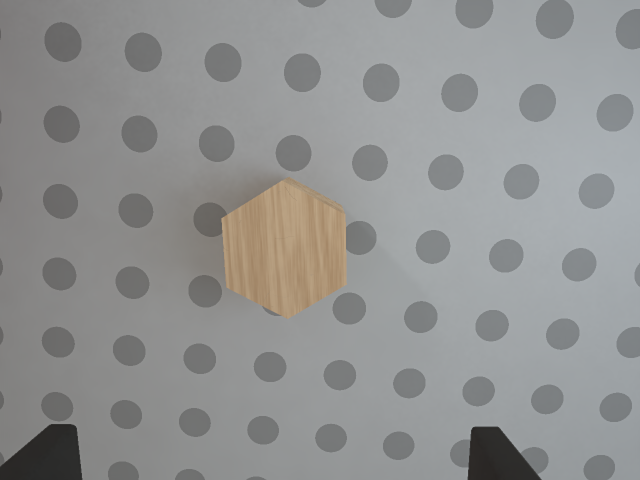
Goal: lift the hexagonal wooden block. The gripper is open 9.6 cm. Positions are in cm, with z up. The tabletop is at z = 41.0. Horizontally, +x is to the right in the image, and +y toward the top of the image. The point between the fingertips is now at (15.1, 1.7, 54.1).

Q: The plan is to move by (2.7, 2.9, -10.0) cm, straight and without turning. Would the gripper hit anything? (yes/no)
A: yes

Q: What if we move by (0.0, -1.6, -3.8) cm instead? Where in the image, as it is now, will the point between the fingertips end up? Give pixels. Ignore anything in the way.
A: (287, 430)

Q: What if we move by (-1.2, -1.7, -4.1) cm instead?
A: (253, 427)

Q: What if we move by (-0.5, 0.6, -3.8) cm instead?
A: (269, 370)

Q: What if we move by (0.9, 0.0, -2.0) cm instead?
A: (313, 418)
